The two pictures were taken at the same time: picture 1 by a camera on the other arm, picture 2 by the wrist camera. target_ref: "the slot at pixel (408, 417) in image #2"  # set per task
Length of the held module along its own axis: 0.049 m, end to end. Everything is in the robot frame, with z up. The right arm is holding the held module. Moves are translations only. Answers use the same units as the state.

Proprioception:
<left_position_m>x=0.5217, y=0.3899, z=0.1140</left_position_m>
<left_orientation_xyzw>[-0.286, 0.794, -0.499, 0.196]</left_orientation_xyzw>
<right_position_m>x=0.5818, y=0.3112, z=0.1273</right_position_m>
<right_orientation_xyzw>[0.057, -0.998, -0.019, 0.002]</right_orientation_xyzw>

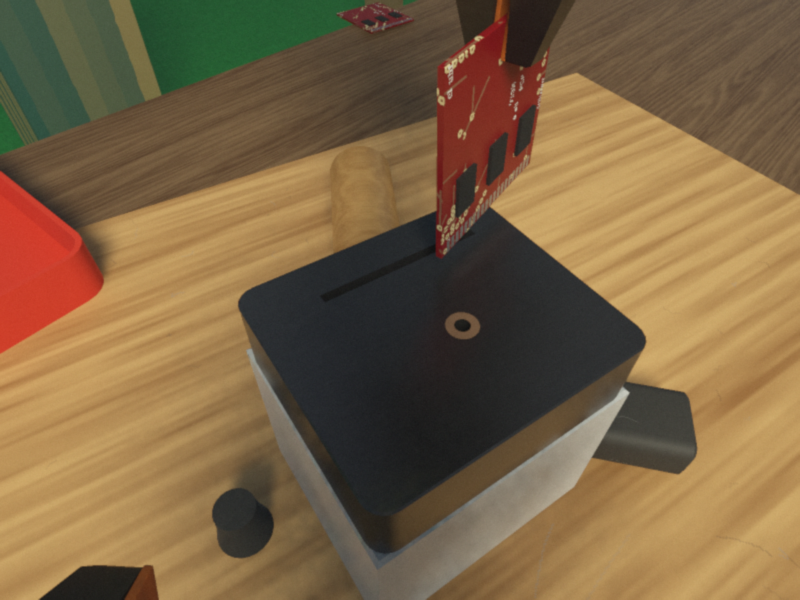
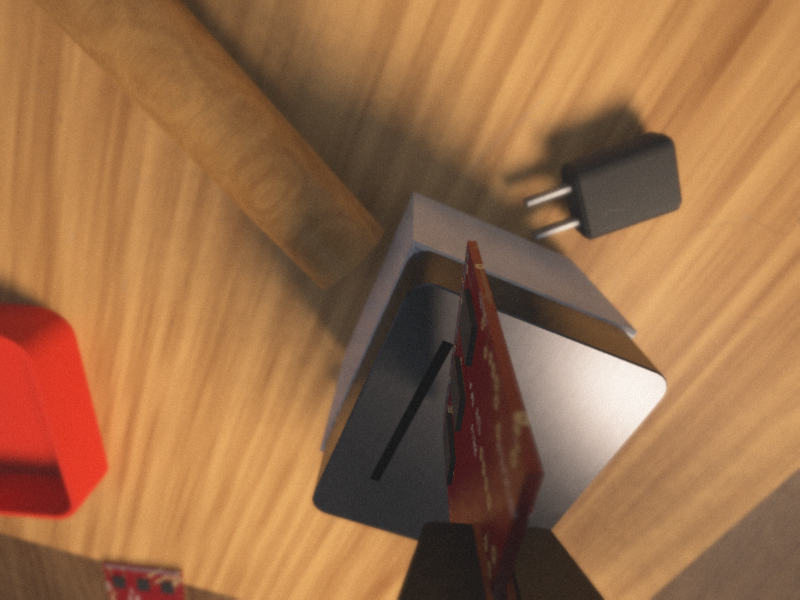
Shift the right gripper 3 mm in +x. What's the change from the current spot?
x=0.0030, y=0.0000, z=0.0000

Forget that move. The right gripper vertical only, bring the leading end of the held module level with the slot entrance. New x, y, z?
x=0.5818, y=0.3112, z=0.1210
